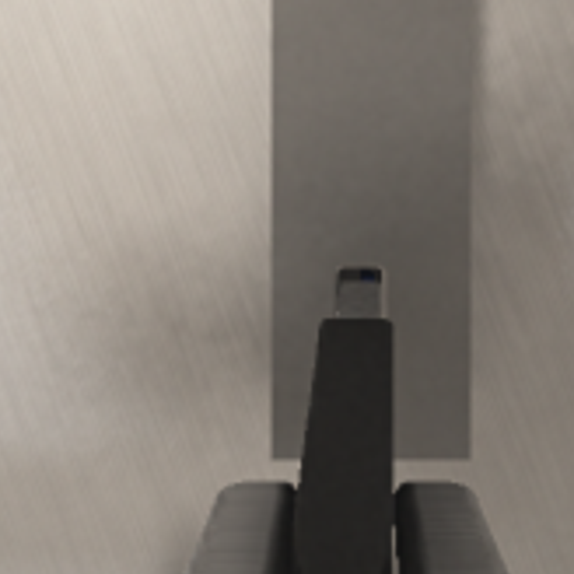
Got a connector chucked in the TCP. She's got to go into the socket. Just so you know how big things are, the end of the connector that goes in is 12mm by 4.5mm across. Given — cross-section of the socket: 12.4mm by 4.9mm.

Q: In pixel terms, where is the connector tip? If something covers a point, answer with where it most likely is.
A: (360, 334)
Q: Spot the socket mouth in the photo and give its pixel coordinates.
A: (359, 324)
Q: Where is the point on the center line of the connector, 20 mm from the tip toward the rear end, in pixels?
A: (354, 432)
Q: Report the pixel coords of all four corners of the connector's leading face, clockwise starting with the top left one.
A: (340, 279), (381, 280), (381, 390), (340, 389)
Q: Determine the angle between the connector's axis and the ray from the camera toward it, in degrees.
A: 25
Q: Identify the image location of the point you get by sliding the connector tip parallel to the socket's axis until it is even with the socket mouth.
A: (360, 325)
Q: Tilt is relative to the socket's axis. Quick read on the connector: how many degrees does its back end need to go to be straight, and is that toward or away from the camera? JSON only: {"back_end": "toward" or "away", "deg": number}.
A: {"back_end": "toward", "deg": 2}
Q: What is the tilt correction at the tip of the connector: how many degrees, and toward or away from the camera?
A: 2° away from the camera
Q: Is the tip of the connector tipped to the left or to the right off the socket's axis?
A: right
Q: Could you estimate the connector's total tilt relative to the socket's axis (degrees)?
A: 3
